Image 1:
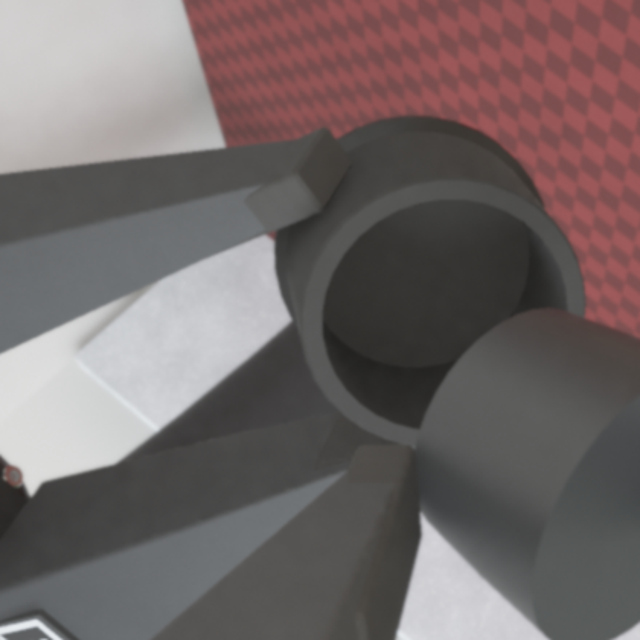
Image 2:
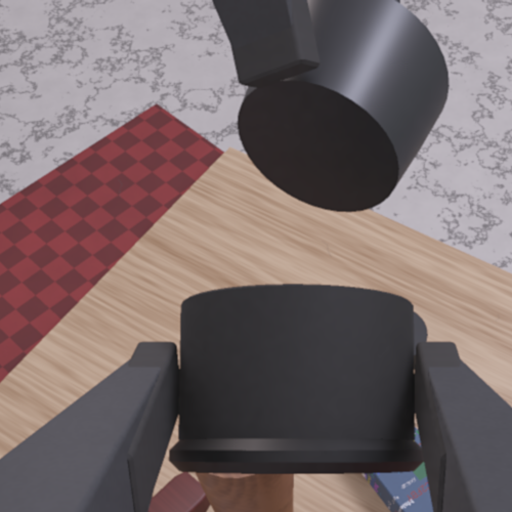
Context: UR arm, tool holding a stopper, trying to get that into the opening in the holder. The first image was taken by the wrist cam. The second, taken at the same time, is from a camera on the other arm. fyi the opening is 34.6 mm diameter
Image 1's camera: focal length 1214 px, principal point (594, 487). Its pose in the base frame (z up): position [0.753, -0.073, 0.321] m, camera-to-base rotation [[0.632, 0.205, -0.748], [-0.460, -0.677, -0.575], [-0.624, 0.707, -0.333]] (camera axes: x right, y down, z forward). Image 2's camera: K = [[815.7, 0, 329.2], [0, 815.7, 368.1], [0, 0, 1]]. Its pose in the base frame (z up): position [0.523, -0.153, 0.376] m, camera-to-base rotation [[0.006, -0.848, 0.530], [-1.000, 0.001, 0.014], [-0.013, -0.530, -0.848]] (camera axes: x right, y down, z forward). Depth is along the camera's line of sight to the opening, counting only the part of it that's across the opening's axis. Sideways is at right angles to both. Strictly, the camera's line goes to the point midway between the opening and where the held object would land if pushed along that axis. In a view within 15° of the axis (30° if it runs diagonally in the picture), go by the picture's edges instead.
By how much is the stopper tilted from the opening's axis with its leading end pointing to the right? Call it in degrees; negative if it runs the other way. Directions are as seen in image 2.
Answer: -21
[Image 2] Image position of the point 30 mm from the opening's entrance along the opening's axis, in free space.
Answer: (298, 141)
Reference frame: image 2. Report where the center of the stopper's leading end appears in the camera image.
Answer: (316, 151)
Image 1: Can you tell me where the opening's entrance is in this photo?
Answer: (448, 320)
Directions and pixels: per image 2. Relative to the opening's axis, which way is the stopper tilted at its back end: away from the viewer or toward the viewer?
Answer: away
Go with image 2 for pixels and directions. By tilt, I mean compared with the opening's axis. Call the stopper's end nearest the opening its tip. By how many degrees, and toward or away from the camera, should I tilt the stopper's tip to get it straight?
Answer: 22 degrees, away from the camera.
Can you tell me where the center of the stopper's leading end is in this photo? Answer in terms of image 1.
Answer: (511, 426)
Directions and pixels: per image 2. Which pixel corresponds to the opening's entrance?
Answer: (297, 306)
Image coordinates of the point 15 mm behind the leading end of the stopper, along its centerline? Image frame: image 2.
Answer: (345, 95)
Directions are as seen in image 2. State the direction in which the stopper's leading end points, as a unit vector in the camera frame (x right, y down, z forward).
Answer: [-0.35, 0.82, -0.45]
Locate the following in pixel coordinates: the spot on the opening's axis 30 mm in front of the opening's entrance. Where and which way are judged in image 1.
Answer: (496, 417)
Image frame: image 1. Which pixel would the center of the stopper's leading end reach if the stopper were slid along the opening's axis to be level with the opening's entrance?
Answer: (464, 335)
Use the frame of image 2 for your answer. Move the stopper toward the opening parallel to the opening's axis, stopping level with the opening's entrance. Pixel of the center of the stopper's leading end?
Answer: (316, 307)
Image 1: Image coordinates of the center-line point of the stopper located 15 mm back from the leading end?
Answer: (600, 483)
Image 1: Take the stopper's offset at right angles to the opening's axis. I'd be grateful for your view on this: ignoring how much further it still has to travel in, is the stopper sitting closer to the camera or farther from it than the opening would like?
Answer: farther
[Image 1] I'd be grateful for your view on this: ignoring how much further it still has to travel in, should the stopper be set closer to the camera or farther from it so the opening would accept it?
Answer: closer
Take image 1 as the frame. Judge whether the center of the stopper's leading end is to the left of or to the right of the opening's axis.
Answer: right
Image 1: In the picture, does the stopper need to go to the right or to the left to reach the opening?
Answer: It needs to go to the left.
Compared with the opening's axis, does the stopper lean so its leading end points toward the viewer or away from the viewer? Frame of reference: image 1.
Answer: toward
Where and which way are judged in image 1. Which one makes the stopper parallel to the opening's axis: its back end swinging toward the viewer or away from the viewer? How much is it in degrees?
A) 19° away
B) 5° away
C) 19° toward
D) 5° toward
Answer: C
